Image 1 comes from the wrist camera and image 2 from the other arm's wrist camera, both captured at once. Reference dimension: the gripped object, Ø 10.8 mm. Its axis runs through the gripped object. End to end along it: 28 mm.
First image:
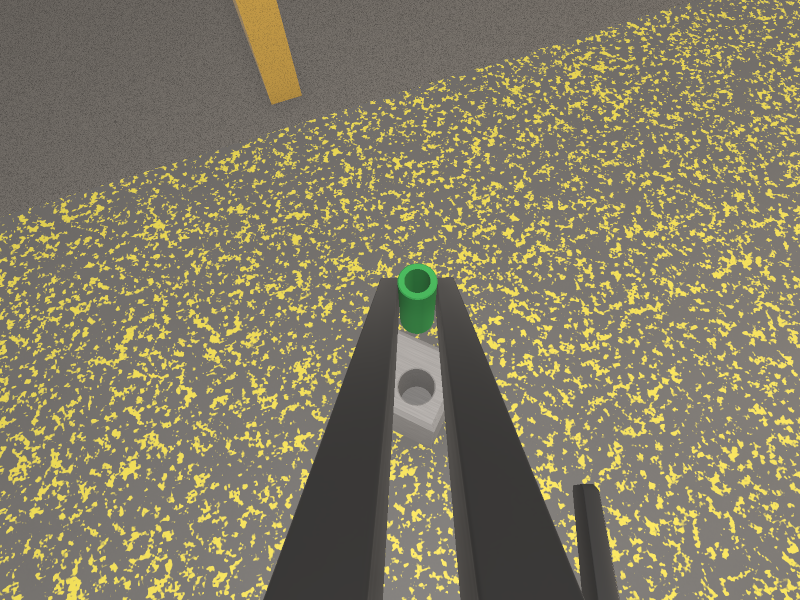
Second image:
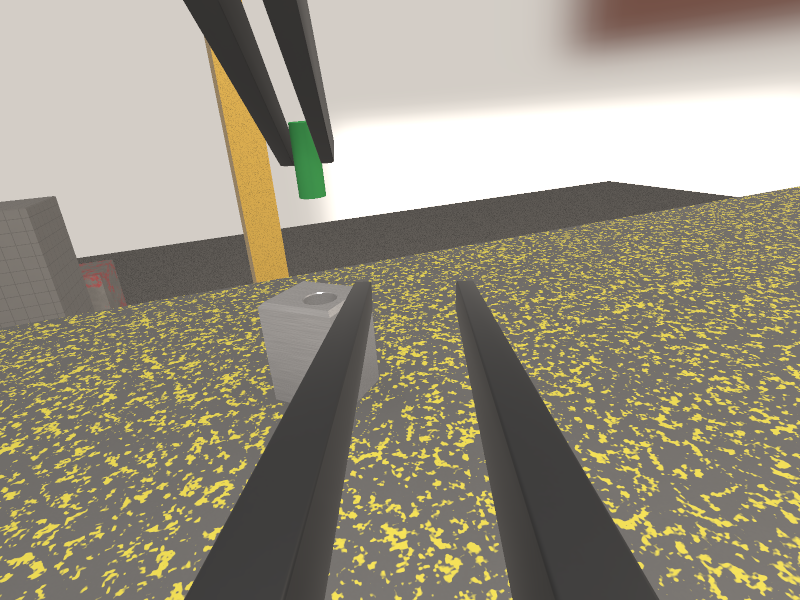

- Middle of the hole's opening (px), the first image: (416, 386)
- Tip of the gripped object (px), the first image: (416, 317)
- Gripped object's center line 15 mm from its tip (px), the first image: (417, 300)
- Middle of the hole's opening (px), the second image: (320, 298)
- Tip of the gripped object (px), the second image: (312, 196)
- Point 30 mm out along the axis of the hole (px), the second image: (309, 226)
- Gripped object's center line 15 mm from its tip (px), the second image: (307, 158)
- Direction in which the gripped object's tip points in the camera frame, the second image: [0.07, 0.92, 0.39]
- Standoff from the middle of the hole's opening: 39.3 mm
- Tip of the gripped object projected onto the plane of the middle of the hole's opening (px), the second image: (325, 287)
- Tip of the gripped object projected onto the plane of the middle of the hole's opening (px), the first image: (417, 355)
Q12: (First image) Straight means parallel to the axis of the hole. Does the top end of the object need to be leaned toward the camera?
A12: No
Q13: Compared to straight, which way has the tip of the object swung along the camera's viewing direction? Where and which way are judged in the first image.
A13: Away from the camera
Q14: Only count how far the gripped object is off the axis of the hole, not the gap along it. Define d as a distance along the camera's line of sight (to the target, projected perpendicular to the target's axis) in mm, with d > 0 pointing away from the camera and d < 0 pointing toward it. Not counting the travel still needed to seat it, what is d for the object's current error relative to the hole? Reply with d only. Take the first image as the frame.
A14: 12.2
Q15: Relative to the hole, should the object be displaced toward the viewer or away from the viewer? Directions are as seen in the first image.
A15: Toward the viewer
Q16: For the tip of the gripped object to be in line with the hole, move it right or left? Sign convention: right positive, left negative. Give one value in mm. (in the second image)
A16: -2.9
